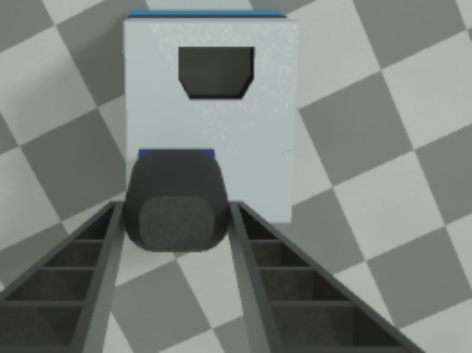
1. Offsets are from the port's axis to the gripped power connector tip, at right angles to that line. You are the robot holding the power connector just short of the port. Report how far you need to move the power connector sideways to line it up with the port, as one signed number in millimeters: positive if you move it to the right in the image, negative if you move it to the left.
+11.0 mm
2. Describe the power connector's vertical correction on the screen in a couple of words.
Move it up
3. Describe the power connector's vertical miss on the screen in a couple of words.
Too far down
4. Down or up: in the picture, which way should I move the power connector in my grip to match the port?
up
